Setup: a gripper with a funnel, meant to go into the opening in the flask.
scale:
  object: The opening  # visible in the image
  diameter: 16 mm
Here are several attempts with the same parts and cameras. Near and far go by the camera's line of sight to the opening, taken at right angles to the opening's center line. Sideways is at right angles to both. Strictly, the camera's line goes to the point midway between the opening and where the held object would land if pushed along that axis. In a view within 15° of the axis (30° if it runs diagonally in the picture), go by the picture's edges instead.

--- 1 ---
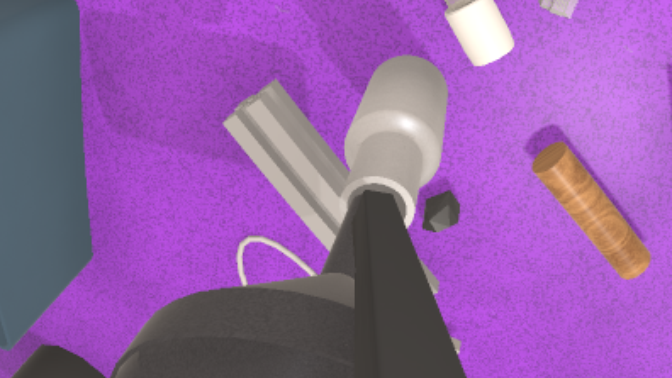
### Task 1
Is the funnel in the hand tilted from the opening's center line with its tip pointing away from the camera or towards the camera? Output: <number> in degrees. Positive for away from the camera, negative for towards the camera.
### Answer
2.6

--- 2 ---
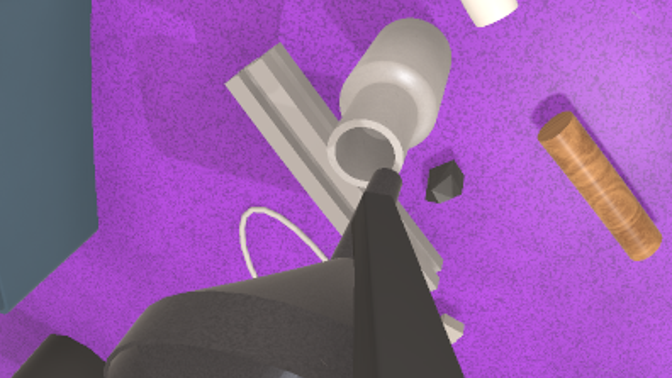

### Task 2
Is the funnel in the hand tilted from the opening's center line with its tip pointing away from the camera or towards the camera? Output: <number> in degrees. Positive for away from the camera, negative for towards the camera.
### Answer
-5.1

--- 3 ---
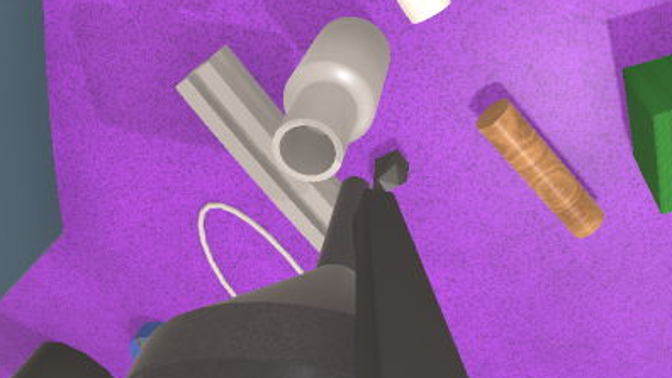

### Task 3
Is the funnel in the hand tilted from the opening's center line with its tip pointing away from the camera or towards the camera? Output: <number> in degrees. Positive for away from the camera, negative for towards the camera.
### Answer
-0.8

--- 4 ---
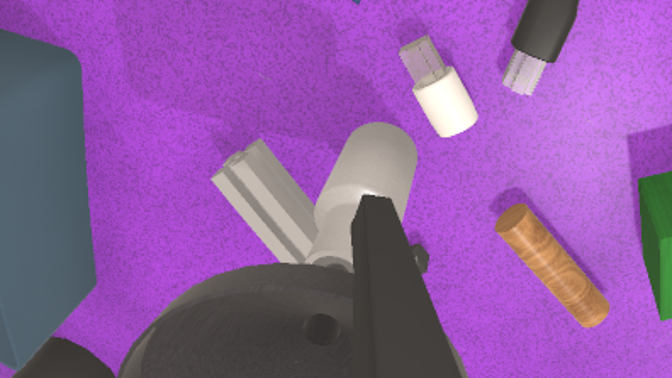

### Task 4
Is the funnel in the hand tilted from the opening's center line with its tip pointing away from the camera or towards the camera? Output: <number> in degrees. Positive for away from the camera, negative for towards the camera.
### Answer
21.4

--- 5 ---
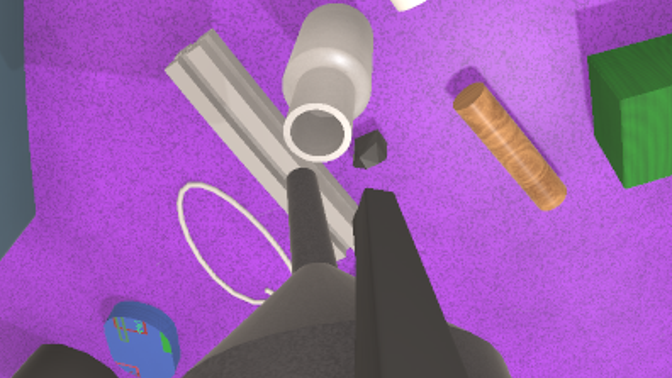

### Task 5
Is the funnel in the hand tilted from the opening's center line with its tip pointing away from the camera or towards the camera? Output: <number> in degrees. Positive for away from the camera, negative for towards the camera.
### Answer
-0.7

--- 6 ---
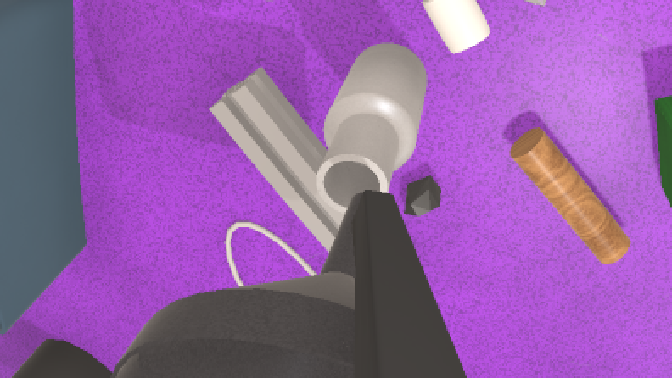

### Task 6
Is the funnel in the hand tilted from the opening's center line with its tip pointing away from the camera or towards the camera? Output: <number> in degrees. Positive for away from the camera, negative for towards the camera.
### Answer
2.2

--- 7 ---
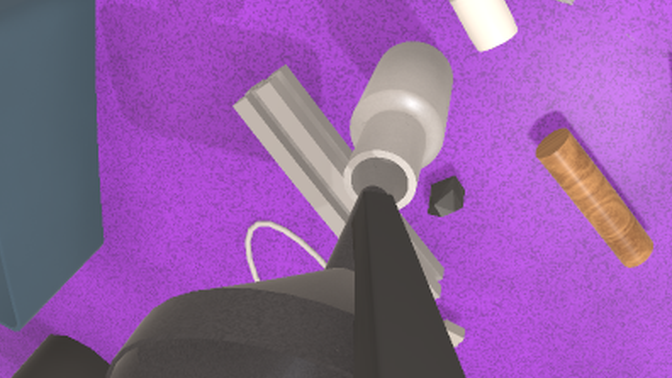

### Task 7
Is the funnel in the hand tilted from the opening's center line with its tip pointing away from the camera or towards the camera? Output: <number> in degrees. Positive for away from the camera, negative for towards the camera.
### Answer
0.0

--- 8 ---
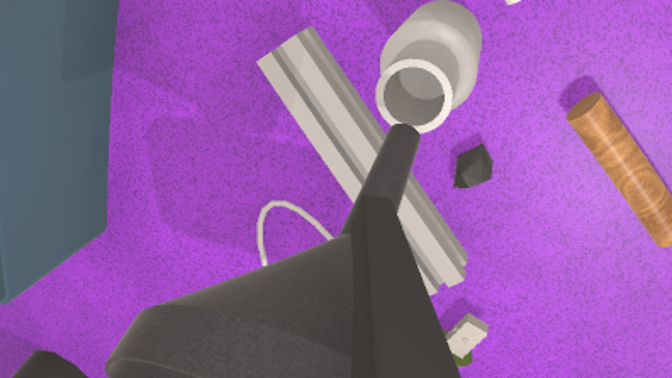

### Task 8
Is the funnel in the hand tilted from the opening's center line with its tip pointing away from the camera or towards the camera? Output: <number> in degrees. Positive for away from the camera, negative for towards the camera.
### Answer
-22.4
